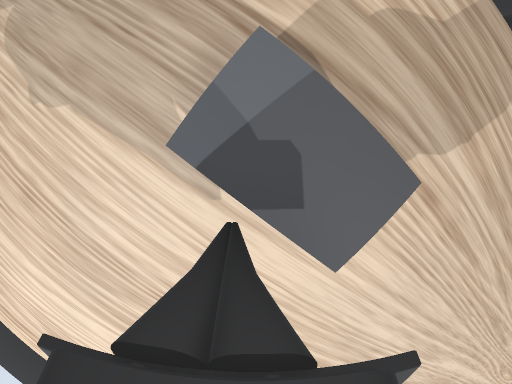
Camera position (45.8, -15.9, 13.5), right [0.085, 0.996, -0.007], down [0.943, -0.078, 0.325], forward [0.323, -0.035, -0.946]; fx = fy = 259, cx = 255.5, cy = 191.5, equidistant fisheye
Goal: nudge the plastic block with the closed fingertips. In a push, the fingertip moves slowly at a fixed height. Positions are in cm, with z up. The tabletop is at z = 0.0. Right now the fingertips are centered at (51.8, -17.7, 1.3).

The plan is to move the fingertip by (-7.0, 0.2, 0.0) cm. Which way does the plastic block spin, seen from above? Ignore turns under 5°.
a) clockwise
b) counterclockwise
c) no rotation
a

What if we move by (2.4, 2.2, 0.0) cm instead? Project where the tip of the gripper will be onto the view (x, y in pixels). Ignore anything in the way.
(277, 261)

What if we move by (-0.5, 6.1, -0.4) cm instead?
(343, 205)

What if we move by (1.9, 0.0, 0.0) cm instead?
(236, 255)
